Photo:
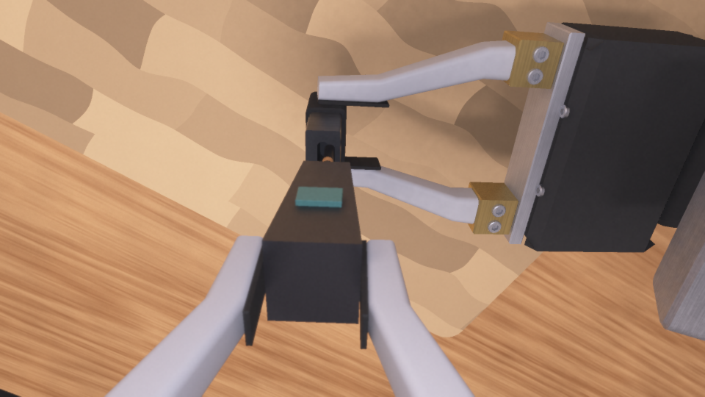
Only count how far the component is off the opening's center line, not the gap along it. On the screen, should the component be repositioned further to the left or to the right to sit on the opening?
It should be repositioned further to the left.
